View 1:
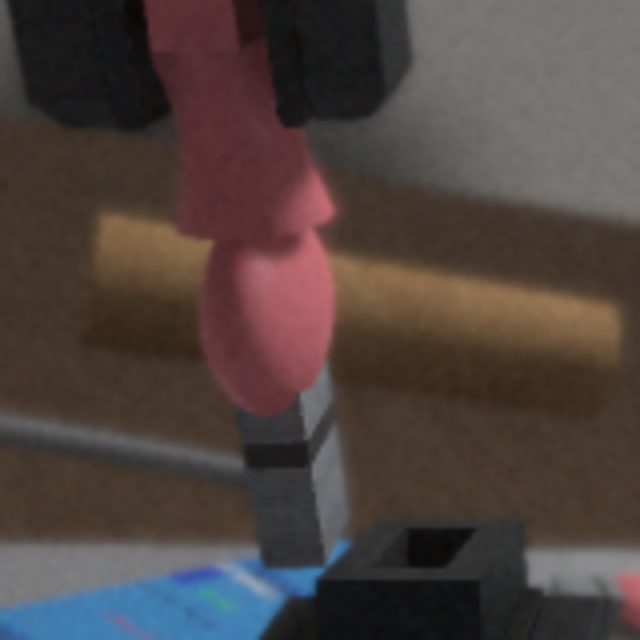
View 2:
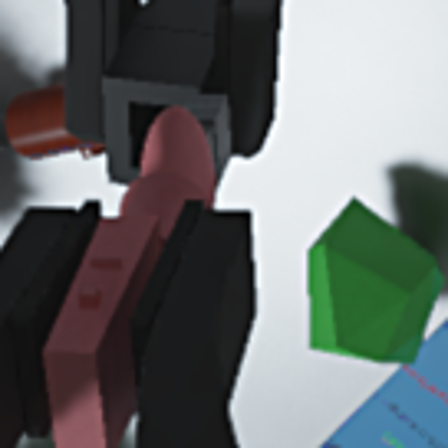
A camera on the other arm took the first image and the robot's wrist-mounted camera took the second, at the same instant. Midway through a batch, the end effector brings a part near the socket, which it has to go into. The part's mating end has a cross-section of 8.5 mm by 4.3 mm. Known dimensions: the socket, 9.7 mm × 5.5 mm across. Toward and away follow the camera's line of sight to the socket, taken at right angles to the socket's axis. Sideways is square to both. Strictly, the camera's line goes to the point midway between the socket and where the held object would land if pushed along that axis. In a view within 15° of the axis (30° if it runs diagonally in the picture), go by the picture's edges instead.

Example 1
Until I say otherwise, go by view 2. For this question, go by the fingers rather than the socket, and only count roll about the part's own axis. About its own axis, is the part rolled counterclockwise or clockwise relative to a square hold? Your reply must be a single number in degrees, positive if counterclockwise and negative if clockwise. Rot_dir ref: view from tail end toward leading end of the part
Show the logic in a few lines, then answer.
Across its leading end, its midline runs from (194, 125) to (229, 126)
Square in the fingers, that would run from (194, 125) to (229, 126)
So it's rolled about 0°
So: 0
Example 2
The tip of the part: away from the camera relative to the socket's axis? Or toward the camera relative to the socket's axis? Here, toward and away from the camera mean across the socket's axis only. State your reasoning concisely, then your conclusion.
View 2: leading end at (211, 125), socket at (152, 137)
View 1: leading end at (307, 544), socket at (426, 546)
Let g be the gap along the axis, d the offset away from view 2's camera, and s the offset to the right in view 2
s ≈ 5.9 mm
In view 2 it looks -4.0 mm out along the axis: 0.6 g + 0.8 d - 0.02 s = -4.0
In view 1 it looks 0.9 mm out along the axis: 0.96 g + 0.23 d + 0.16 s = 0.9
Solving: g = 1.4 mm, d = -5.9 mm
So: toward
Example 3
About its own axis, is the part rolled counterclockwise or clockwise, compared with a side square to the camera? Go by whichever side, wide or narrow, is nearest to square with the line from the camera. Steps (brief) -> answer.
Across its leading end, its midline runs from (194, 125) to (229, 126)
Square to the camera, that would run from (195, 118) to (227, 132)
So it's rolled about 26° counterclockwise
So: counterclockwise
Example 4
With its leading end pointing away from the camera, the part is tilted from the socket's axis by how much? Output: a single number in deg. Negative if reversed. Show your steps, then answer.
Leading end at (211, 125)
50 mm back along its center line: (96, 368)
If it were straight, that would be at (88, 436)
The difference has a component of 61.5 px toward the camera
At about 8.34 px/mm, that's 61.5 / 8.34 = 7.4 mm
Its tail end leans asin(7.4 / 50) = 9° that way, so its leading end points away from the camera
So: 9
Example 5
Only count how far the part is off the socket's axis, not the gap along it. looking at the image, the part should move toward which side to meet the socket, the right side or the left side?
the left side
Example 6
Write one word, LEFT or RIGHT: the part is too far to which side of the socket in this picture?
RIGHT
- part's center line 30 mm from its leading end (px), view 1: (241, 127)
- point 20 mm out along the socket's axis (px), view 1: (408, 279)
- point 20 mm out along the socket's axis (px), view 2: (105, 238)
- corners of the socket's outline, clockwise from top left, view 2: (128, 101), (174, 106), (175, 172), (130, 167)
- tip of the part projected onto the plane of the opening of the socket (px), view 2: (214, 120)
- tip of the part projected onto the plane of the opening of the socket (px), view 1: (309, 561)
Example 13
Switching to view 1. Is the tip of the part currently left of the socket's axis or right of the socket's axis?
left
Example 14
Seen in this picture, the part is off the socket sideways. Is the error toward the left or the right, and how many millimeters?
Toward the left, 8.2 mm
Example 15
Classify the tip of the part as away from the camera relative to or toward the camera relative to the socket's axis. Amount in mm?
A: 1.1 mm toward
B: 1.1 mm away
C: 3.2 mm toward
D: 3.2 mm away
A
